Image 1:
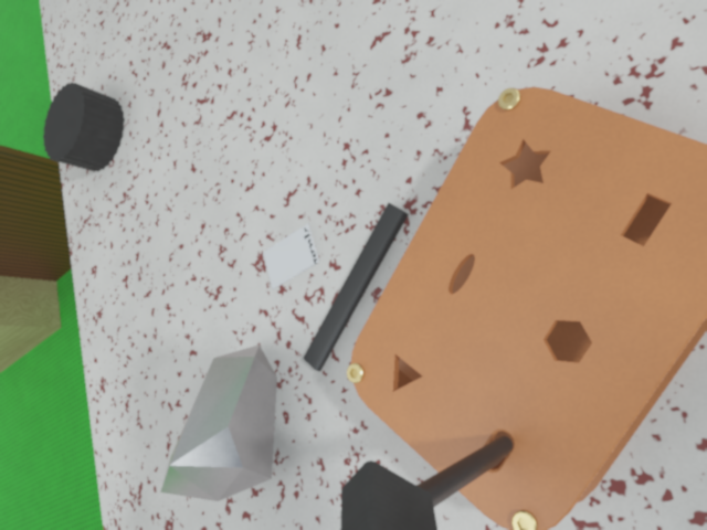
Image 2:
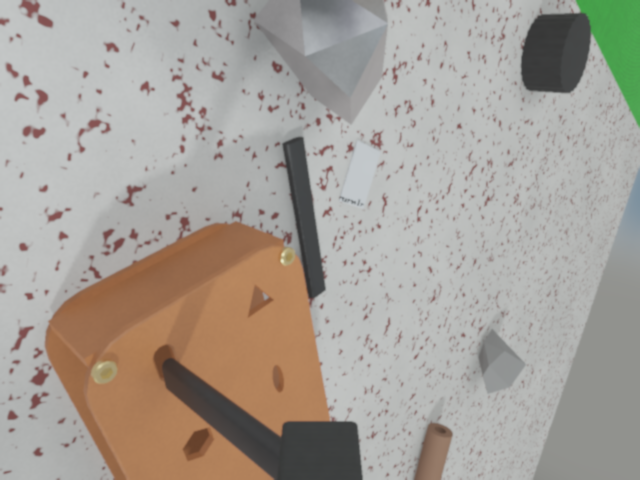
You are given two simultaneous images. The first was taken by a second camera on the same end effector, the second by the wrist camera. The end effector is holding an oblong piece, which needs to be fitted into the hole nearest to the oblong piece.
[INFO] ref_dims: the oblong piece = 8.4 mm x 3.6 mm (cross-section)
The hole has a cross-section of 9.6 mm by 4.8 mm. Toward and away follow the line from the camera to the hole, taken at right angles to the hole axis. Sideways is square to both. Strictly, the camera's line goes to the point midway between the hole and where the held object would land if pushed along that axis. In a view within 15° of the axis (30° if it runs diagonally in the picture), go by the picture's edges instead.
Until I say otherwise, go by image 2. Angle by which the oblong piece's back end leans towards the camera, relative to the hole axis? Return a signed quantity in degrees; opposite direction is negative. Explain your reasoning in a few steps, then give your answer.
If it were straight, the oblong piece would be seen about 43° from end-on
It's seen about 36° from end-on
Its back end leans 43 - 36 = 7° nearer to the camera, so its tip points further from the camera
Final answer: +7

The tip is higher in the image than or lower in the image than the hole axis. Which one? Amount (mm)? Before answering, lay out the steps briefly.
Tip at (170, 374), hole at (166, 363)
Gap along the axis ≈ 2.7 mm
Pushed straight in, it lands at (165, 369)
Its miss has a component of 6.0 px toward the bottom of the picture
Scale that way ≈ 4.54 px/mm
Offset = 6.0 / 4.54 = 1.3 mm
Final answer: 1.3 mm lower

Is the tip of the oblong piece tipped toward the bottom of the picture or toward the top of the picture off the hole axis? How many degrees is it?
1° down

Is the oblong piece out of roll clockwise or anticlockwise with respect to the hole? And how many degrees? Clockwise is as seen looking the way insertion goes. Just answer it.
11° clockwise
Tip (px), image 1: (498, 451)
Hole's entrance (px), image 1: (496, 450)
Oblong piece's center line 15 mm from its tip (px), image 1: (467, 470)
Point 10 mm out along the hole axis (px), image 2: (189, 382)
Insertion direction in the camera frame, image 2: [-0.71, -0.26, 0.65]
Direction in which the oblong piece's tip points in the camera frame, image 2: [-0.68, -0.17, 0.71]
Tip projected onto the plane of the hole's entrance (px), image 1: (502, 449)
